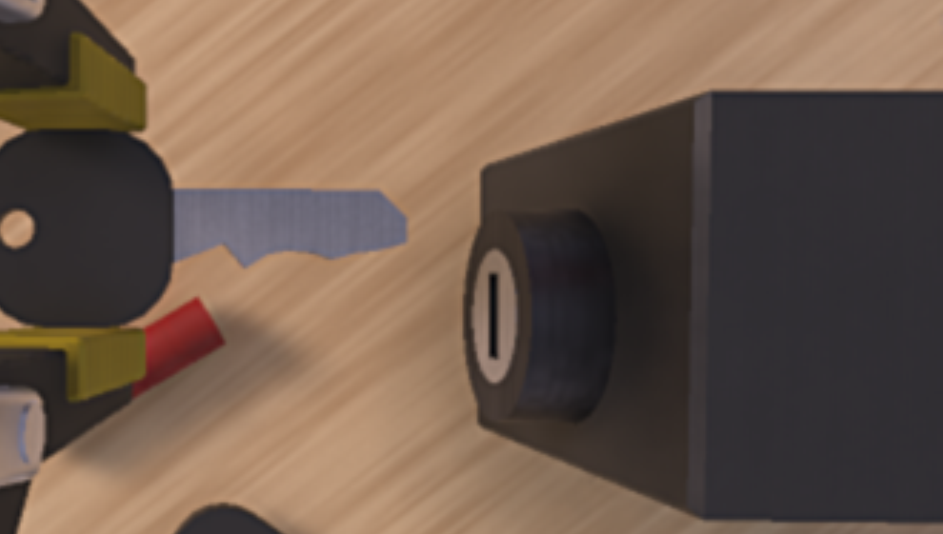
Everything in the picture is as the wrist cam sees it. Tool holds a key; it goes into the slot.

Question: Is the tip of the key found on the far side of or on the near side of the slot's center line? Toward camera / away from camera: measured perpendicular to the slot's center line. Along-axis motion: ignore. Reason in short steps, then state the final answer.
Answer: Leading end at [404, 231], slot at [493, 316]
Gap along the axis ≈ 10.9 mm
Pushed straight in, it lands at [505, 232]
Its miss has a component of 10.1 px to the near side
Scale that way ≈ 2.98 px/mm
Offset = 10.1 / 2.98 = 3.4 mm
Answer: near side
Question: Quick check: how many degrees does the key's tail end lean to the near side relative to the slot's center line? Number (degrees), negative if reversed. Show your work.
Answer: If it were straight, the key would be seen about 77° from end-on
It's seen about 77° from end-on
Its tail end leans 77 - 77 = 0°
Answer: 0
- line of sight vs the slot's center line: 72 degrees
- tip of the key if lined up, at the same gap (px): [395, 315]
